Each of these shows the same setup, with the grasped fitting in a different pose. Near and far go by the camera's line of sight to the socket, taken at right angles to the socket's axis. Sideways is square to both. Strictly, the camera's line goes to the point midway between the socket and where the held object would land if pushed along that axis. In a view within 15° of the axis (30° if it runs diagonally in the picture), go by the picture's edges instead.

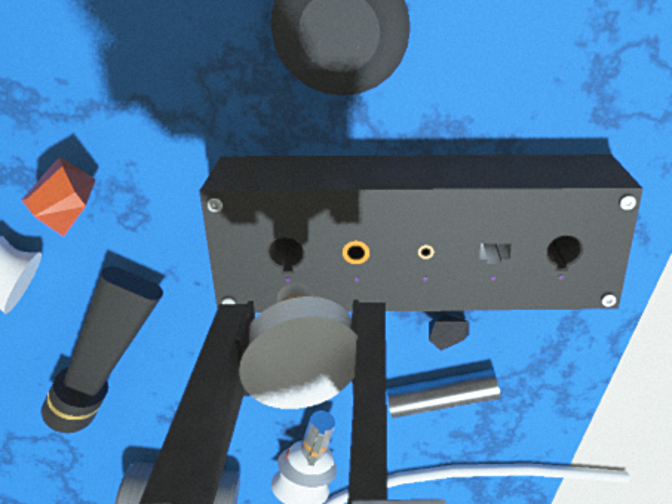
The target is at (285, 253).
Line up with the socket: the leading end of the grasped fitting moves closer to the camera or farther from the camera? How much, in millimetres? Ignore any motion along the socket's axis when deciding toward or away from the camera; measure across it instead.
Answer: Farther, 2.5 mm
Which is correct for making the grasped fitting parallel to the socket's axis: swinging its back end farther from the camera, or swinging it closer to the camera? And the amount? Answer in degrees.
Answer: Farther, 20°
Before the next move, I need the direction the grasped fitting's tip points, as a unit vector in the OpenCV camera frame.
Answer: [-0.20, -0.12, 0.97]

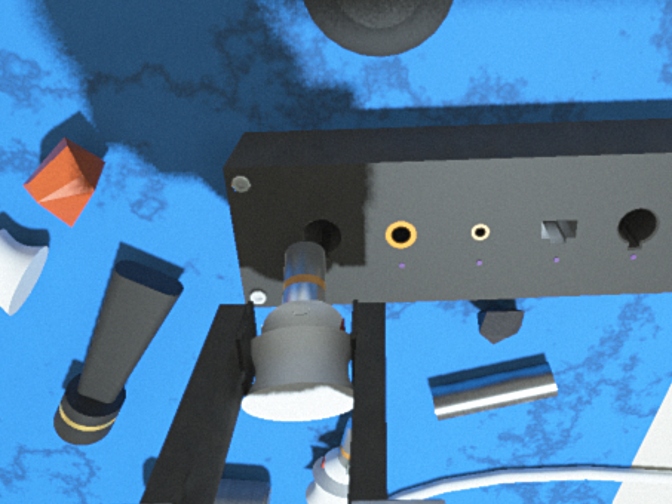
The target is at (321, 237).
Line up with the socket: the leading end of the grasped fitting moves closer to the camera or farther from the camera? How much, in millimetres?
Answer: Closer, 1.3 mm
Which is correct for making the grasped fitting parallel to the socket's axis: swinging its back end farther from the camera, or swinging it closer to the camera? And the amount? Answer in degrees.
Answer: Closer, 20°
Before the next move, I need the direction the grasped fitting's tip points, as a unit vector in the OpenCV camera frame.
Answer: [-0.09, -0.72, 0.69]

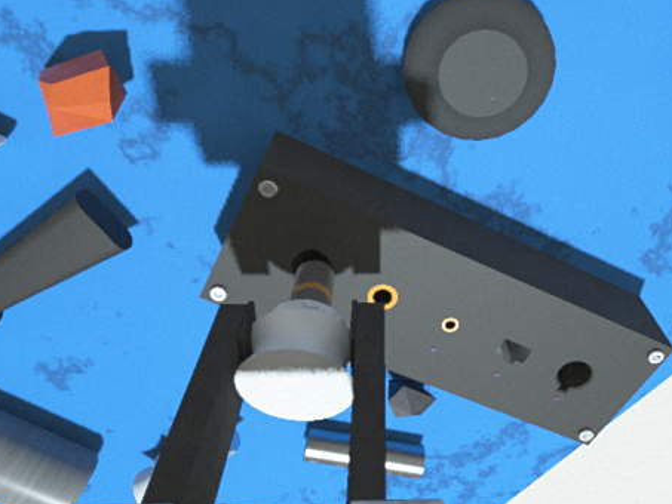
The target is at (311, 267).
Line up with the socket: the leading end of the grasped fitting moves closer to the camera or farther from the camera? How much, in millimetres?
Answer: Closer, 1.6 mm
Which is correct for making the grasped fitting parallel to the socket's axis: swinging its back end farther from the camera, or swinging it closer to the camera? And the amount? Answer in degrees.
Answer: 0°
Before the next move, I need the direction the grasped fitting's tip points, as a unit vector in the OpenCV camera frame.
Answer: [-0.02, -0.42, 0.91]

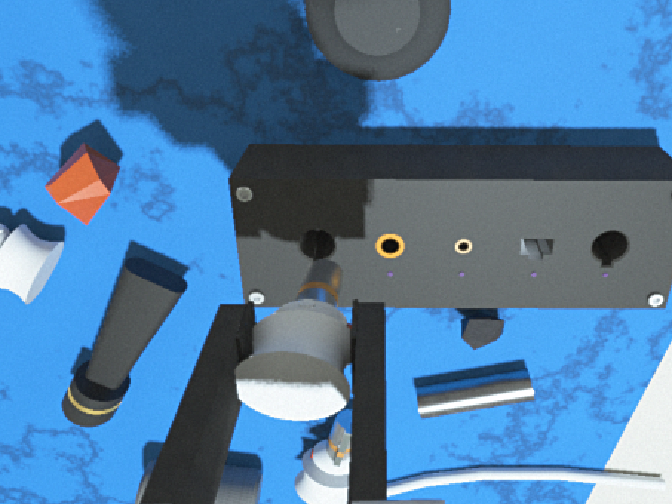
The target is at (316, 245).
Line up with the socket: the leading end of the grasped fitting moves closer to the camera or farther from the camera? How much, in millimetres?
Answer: Farther, 2.9 mm
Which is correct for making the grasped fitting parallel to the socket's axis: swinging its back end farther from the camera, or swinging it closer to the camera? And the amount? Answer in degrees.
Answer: Closer, 2°
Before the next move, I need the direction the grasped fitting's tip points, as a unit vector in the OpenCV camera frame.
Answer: [0.07, -0.44, 0.89]

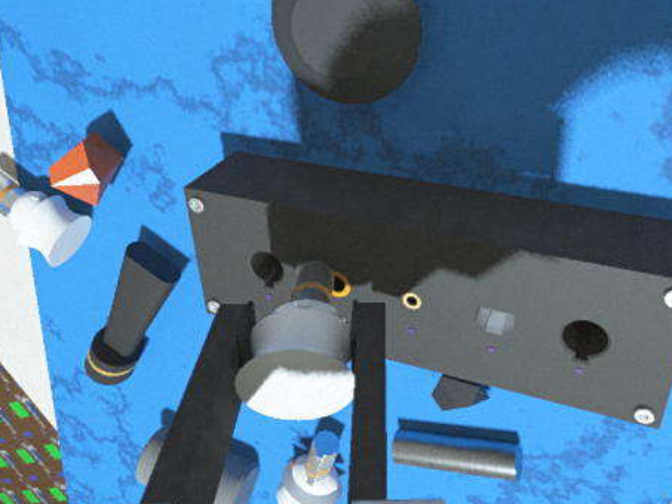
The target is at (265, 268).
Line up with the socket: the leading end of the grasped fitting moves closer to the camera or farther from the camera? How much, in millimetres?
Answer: Farther, 15.4 mm
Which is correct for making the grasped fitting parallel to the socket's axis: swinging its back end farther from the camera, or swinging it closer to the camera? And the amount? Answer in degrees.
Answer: Farther, 14°
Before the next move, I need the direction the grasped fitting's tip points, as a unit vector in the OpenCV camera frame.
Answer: [-0.02, -0.42, 0.91]

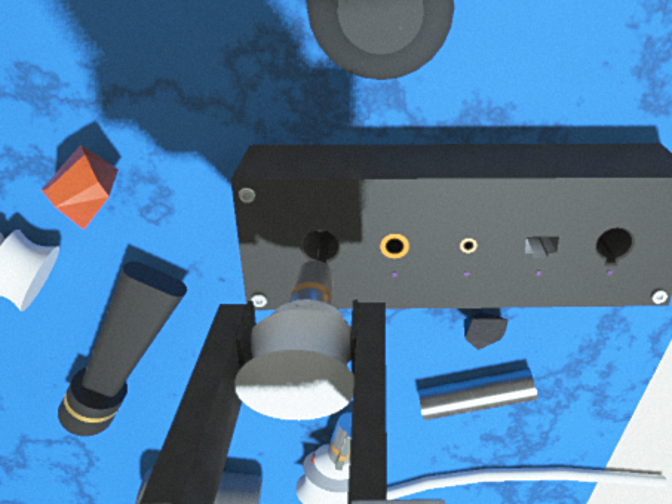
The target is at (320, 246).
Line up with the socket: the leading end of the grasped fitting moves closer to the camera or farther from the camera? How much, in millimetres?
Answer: 0.0 mm
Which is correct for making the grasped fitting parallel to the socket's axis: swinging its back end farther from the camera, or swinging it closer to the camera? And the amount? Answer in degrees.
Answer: 0°
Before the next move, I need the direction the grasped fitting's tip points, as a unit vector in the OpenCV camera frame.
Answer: [-0.02, -0.42, 0.91]

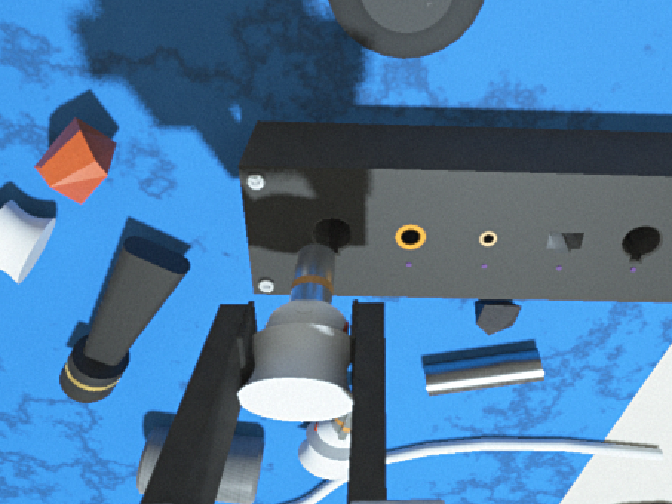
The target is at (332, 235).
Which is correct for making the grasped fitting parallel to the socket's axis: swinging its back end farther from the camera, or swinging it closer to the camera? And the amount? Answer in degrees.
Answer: Closer, 11°
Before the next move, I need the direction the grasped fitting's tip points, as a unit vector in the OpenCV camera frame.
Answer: [0.01, -0.68, 0.74]

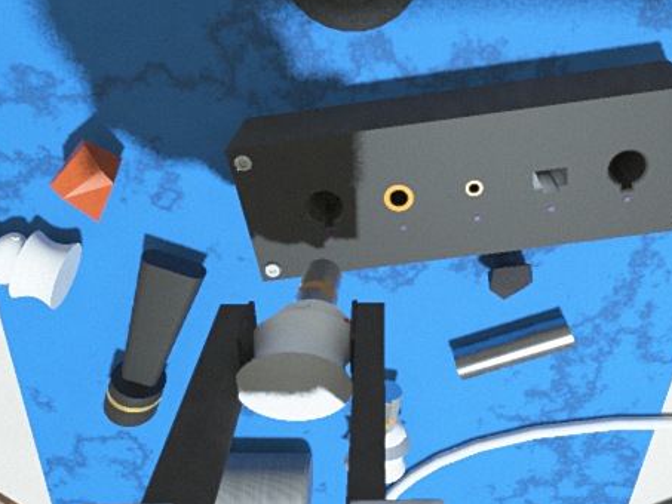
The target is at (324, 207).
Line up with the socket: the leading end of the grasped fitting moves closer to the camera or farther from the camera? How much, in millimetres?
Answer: Closer, 12.8 mm
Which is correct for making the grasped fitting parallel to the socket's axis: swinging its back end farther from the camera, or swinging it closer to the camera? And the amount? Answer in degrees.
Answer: Closer, 2°
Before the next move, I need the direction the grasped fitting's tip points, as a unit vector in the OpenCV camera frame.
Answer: [0.05, -0.45, 0.89]
